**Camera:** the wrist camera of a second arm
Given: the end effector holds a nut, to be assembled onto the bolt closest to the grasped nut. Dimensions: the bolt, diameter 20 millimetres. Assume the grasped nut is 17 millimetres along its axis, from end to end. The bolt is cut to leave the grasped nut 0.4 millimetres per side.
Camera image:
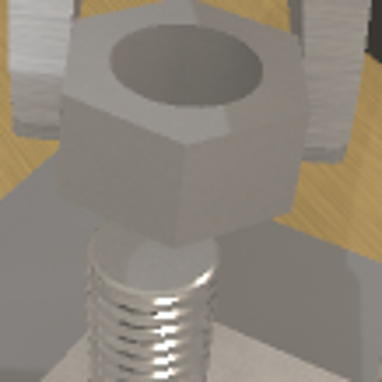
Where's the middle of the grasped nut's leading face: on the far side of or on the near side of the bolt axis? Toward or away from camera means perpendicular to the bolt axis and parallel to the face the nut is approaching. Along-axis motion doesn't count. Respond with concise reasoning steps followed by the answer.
Bottom at (175, 164), bolt at (154, 247)
Gap along the axis ≈ 12.7 mm
Pushed straight on, it lands at (171, 231)
Its miss has a component of 16.7 px to the far side
Scale that way ≈ 4.54 px/mm
Offset = 16.7 / 4.54 = 3.7 mm
=> Far side
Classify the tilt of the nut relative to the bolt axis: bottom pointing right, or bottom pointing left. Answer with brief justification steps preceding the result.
Bottom at (175, 164)
10 mm back along its center line: (181, 106)
If it were straight, that would be at (178, 107)
The difference has a component of 3.5 px right
At about 7.29 px/mm, that's 3.5 / 7.29 = 0.5 mm
Its rear end leans asin(0.5 / 10) = 3° that way, so its bottom points left
=> Left
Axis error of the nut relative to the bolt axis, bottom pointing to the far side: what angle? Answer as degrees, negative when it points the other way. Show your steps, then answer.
Bottom at (175, 164)
10 mm back along its center line: (181, 106)
If it were straight, that would be at (178, 107)
The difference has a component of 0.9 px to the far side
At about 4.25 px/mm, that's 0.9 / 4.25 = 0.2 mm
Its rear end leans asin(0.2 / 10) = 1° that way, so its bottom points to the near side
=> -1
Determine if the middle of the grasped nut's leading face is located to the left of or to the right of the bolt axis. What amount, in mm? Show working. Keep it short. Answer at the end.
Bottom at (175, 164), bolt at (154, 247)
Gap along the axis ≈ 12.7 mm
Pushed straight on, it lands at (171, 231)
Its miss has a component of 16.4 px right
Scale that way ≈ 6.8 px/mm
Offset = 16.4 / 6.8 = 2.4 mm
=> Right, 2.4 mm
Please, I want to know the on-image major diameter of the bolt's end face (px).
123 px
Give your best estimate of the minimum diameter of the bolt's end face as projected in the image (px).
83 px
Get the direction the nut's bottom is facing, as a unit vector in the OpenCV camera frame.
[0.00, 0.86, 0.50]
